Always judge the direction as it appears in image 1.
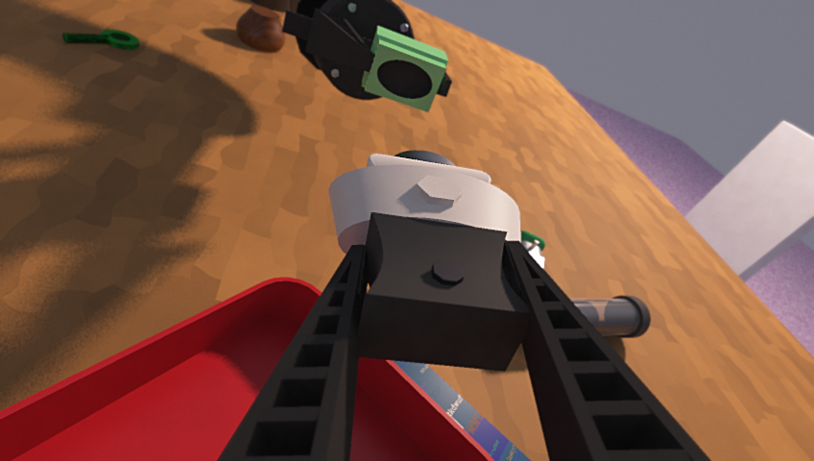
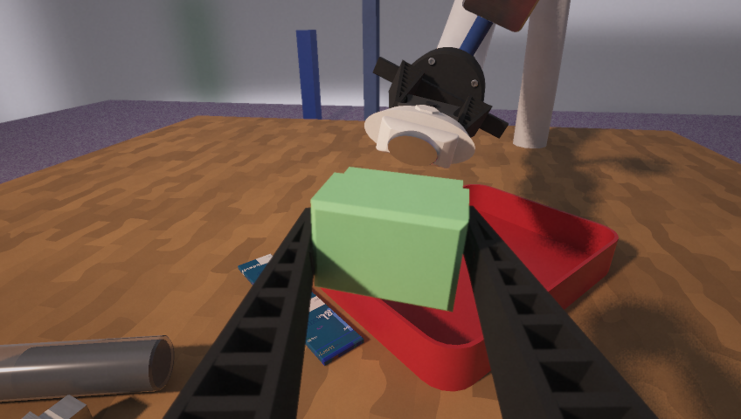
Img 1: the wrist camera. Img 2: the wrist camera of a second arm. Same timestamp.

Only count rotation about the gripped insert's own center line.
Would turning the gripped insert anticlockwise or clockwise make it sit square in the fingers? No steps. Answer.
anticlockwise

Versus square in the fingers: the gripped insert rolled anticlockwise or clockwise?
clockwise
